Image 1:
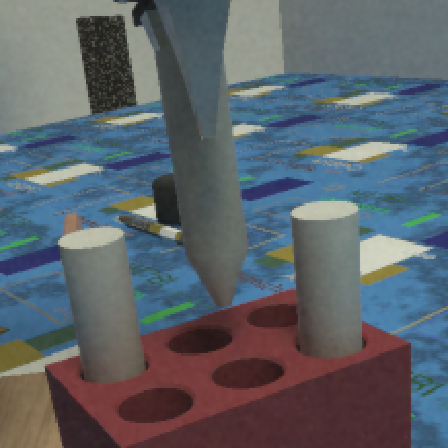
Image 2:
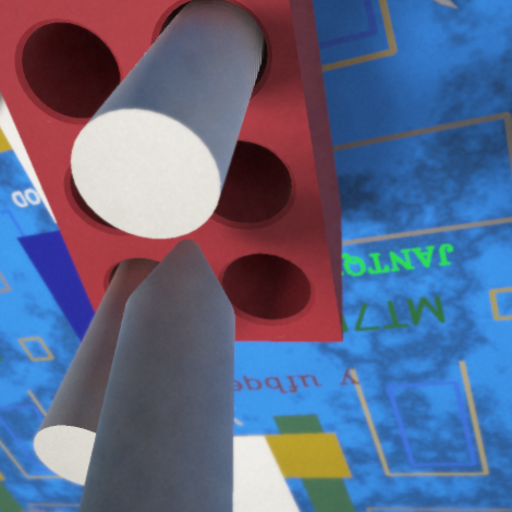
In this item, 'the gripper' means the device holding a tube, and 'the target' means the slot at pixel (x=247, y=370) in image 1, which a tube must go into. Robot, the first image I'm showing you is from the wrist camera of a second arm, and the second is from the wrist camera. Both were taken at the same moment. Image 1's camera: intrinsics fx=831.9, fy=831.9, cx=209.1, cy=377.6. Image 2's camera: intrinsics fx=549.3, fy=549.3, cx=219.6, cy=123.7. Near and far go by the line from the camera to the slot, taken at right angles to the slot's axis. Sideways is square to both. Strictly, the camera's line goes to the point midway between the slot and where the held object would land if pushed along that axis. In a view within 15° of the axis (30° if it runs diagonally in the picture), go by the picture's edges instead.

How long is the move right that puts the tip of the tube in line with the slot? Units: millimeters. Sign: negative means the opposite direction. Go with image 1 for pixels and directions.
5.5

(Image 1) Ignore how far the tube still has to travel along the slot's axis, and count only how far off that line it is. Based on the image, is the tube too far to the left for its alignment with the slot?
Yes

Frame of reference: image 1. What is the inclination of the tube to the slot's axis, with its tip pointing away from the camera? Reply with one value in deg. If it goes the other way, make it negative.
-8.7

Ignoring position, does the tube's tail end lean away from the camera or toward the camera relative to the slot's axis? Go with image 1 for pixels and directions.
Away

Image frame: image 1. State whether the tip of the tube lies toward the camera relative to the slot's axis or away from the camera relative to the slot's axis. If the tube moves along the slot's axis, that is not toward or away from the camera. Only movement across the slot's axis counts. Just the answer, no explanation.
Away

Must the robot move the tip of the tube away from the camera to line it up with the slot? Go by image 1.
No
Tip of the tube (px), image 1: (224, 305)
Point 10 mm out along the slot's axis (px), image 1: (244, 344)
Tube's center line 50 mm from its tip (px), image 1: (204, 164)
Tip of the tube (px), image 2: (187, 248)
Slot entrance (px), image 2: (112, 195)
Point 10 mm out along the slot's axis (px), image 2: (98, 219)
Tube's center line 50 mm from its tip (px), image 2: (161, 469)
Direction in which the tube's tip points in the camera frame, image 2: [0.03, -0.49, 0.87]
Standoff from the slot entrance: 15.3 mm
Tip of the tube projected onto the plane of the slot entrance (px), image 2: (201, 208)
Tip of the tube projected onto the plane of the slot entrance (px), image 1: (228, 344)
